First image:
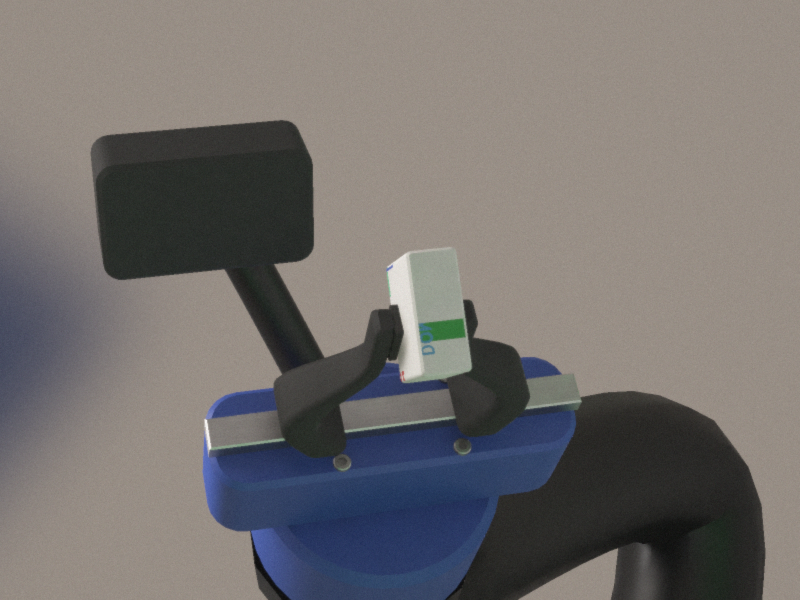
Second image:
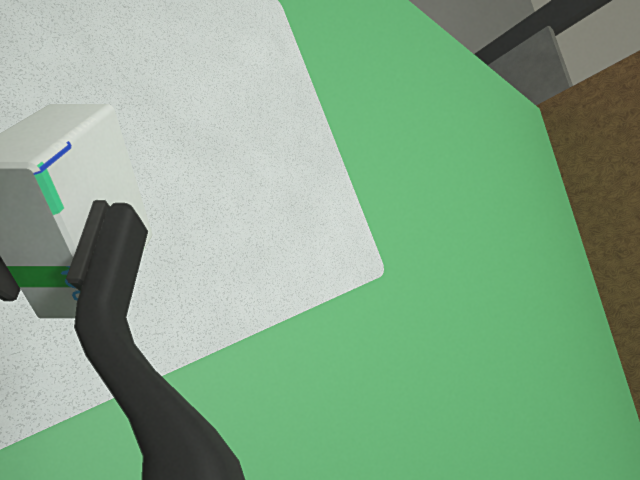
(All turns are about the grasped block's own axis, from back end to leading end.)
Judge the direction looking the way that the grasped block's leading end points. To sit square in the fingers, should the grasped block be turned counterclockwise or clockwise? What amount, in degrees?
0 deg

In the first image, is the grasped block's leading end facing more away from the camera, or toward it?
Toward
